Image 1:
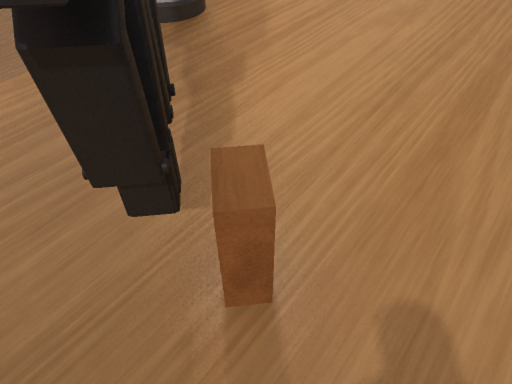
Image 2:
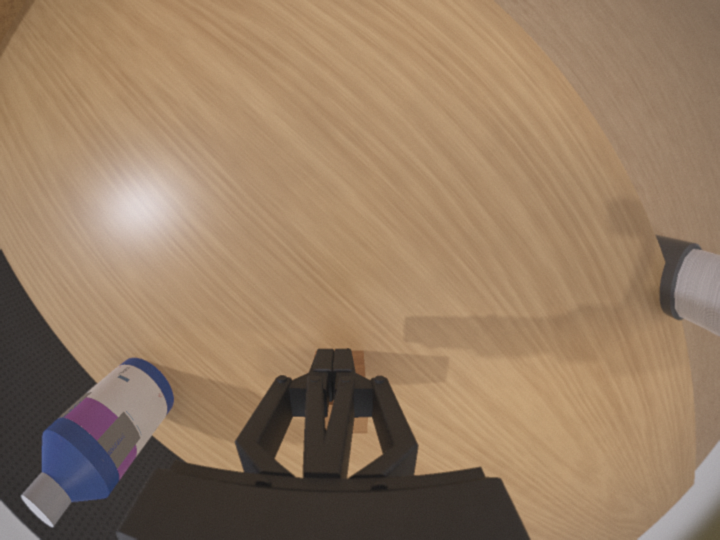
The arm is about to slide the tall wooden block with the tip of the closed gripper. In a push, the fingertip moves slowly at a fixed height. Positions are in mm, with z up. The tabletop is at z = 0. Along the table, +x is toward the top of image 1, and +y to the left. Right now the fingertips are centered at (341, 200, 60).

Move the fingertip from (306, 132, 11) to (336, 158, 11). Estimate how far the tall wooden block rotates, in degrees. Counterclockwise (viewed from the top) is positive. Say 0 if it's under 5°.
0
